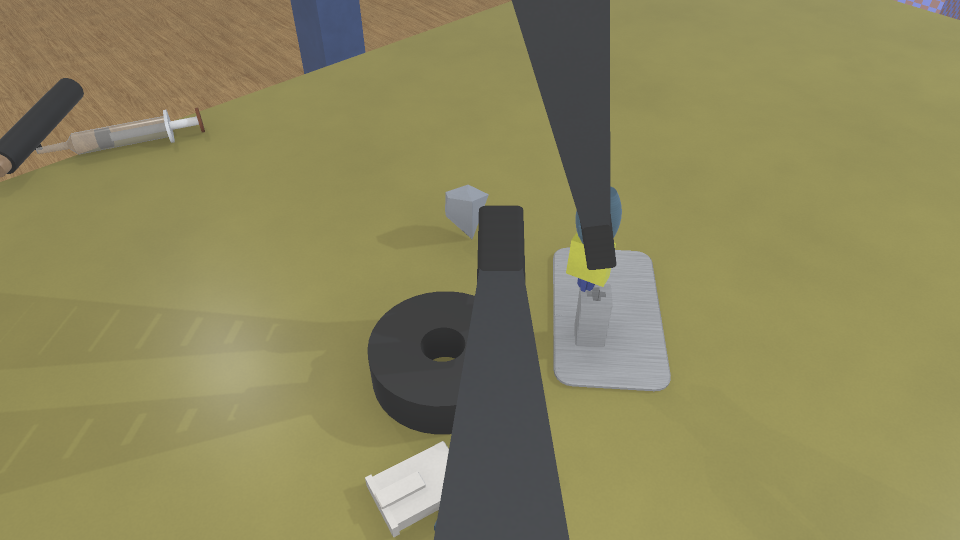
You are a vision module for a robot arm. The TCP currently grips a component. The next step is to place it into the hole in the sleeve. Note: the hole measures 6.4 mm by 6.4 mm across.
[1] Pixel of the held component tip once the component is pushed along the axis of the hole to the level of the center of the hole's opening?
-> [584, 289]
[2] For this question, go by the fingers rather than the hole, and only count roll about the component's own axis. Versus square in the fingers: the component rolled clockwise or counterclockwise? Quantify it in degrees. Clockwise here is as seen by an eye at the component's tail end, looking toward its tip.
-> 24° clockwise
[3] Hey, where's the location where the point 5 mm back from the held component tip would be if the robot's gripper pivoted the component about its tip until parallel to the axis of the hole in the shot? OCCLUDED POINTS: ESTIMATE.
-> [586, 277]
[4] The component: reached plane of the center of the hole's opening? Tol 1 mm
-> Yes
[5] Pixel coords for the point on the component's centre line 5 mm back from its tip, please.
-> [587, 277]
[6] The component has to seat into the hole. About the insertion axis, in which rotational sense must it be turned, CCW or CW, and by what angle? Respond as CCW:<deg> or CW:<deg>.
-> CCW:24
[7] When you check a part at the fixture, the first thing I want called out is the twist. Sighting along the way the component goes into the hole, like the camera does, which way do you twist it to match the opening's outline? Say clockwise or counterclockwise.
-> counterclockwise
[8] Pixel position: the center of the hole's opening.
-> [596, 294]
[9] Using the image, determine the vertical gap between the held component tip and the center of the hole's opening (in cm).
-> 0.07
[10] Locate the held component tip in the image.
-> [585, 288]
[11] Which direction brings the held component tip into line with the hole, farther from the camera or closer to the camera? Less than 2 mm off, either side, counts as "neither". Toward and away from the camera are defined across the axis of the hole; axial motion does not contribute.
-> neither
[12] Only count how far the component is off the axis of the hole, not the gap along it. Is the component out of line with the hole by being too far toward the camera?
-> No
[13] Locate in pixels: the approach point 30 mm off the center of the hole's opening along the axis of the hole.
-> [607, 225]
